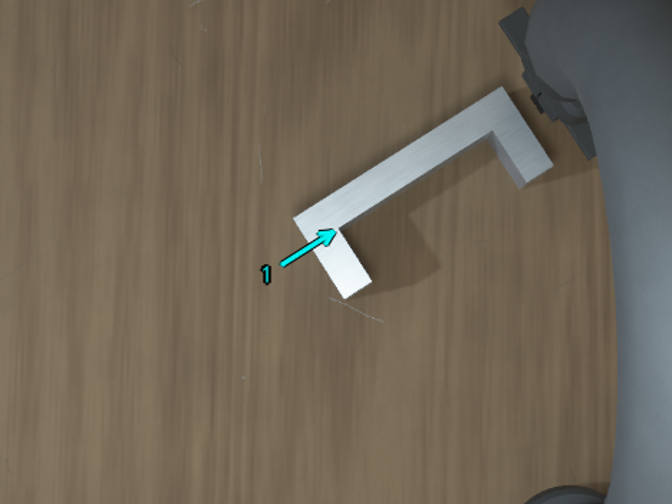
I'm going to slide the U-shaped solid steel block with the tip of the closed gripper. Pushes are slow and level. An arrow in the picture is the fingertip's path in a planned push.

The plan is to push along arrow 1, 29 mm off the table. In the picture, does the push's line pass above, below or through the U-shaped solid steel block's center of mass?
Through it

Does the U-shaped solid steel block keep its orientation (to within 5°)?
Yes.
